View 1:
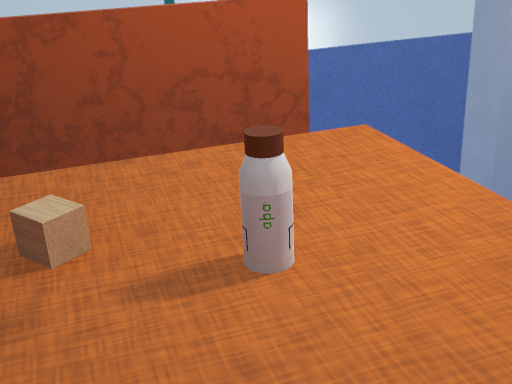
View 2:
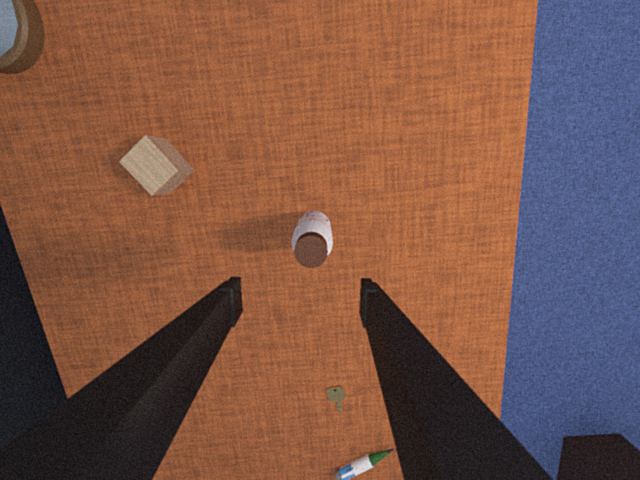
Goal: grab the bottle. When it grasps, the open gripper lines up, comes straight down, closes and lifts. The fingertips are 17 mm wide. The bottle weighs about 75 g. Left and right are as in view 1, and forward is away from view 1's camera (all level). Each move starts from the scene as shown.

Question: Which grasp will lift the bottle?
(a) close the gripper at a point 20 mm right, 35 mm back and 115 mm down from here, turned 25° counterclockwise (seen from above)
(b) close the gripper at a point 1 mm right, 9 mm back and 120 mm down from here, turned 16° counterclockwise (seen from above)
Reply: (b)

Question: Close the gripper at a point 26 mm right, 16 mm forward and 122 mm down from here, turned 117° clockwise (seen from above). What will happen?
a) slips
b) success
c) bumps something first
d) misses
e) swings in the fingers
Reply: c

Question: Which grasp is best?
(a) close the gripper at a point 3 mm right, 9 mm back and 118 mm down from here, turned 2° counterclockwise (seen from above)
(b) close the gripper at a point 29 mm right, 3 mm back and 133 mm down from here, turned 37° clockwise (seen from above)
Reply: (a)

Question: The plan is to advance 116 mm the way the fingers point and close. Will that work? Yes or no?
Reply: Yes

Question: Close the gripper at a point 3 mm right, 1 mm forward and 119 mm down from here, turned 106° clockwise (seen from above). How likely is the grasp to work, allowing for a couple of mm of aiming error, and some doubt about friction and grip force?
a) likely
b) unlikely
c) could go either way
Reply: a

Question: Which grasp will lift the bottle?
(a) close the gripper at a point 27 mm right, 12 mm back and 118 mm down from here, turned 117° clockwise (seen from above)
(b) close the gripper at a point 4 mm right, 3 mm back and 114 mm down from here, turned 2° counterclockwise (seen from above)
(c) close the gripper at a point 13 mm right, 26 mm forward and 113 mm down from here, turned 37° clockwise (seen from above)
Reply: (b)

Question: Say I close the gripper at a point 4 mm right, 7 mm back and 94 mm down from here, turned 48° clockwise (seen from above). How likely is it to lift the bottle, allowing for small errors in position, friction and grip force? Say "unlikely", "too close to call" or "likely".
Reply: too close to call

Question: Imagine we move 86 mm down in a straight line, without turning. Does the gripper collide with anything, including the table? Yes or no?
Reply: No

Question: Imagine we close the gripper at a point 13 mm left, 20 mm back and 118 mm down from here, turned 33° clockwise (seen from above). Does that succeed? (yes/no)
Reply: no
